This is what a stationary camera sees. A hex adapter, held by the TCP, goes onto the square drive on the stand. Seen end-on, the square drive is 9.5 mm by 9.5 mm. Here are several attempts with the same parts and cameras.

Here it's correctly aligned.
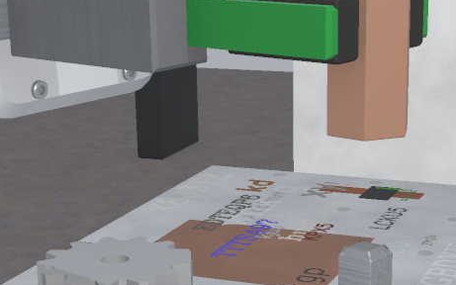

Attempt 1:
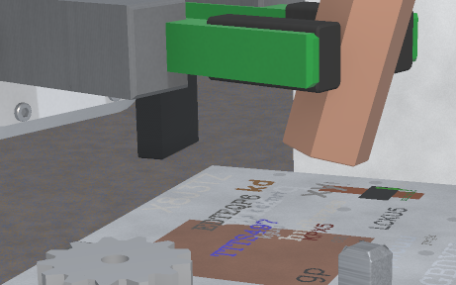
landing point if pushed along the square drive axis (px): [324, 254]
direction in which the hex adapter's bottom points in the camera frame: [-0.24, 0.92, 0.31]

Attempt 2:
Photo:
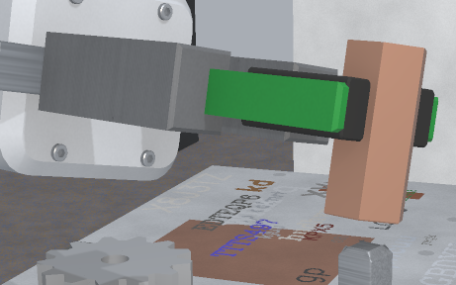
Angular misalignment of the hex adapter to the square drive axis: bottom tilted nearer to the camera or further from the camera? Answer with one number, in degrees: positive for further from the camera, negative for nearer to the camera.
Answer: -11
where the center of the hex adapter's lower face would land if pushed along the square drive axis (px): [363, 242]
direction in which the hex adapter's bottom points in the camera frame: [-0.12, 0.98, 0.13]

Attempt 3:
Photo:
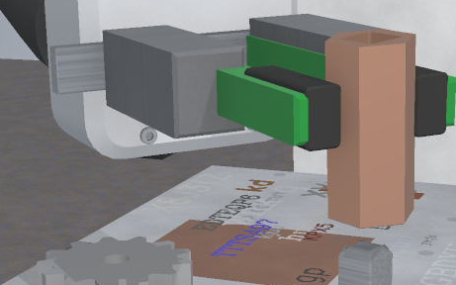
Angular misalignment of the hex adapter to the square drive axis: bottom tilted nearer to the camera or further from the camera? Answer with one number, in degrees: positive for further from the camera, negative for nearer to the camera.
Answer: 3
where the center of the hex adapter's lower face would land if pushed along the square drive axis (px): [370, 254]
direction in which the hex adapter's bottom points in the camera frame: [0.05, 0.93, 0.35]

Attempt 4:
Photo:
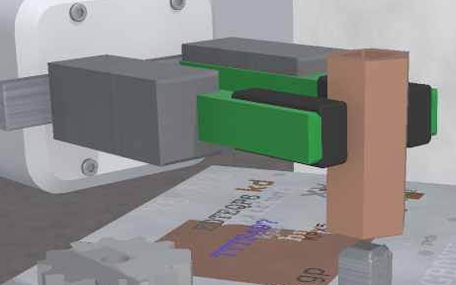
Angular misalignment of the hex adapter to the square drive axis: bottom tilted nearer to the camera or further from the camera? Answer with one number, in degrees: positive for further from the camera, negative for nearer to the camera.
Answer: 0
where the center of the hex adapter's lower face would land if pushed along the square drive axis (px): [365, 245]
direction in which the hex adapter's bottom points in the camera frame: [0.02, 0.95, 0.30]

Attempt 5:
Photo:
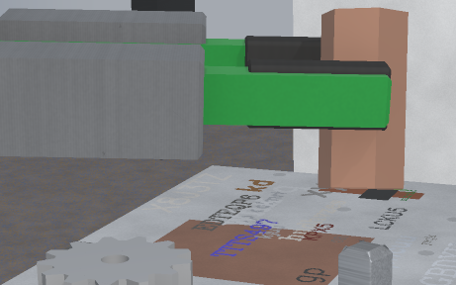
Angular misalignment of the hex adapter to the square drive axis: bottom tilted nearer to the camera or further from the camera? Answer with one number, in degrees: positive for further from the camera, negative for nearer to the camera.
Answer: -14
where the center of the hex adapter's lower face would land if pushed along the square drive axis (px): [359, 244]
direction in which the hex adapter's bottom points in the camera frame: [-0.02, 1.00, 0.06]
